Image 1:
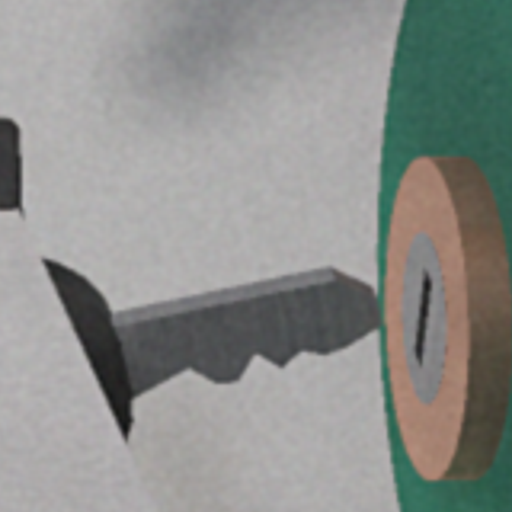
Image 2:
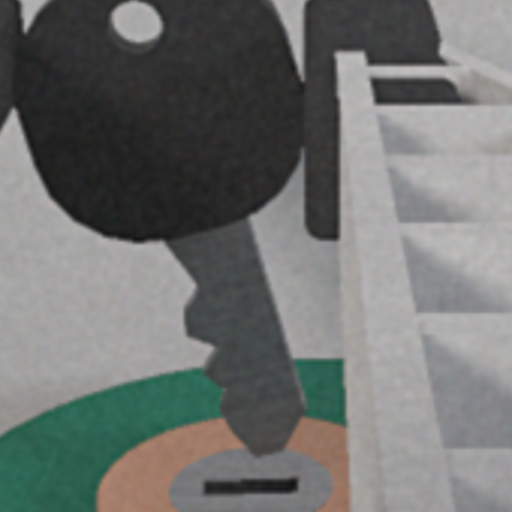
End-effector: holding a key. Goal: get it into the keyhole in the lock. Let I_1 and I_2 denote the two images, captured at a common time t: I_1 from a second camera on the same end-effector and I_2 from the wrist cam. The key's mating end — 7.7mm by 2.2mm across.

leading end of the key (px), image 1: [377, 306]
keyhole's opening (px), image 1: [423, 318]
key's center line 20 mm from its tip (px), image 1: [127, 359]
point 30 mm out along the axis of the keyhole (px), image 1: [45, 324]
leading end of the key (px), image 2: [269, 448]
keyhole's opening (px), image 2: [251, 487]
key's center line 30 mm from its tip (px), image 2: [164, 111]
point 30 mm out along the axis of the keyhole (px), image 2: [232, 145]
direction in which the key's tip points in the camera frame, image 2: [0.27, 0.93, 0.26]
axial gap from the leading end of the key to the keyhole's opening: 4.0 mm
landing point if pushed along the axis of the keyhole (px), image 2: [272, 492]
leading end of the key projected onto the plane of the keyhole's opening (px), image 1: [429, 305]

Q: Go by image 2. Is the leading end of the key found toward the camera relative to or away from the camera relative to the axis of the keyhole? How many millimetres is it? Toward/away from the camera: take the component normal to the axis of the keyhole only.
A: toward, 1.1 mm

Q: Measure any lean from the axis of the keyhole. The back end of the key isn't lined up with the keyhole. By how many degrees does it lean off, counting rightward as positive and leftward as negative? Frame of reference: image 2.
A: -13°

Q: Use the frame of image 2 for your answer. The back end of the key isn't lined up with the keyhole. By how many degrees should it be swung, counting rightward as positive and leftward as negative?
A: +13°

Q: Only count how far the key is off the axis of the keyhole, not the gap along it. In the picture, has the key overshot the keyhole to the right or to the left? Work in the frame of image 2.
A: It has overshot to the right.

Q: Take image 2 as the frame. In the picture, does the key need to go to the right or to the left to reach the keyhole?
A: It needs to go to the left.

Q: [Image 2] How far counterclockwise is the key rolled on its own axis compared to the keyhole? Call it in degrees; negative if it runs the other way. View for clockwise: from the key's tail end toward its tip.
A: 1
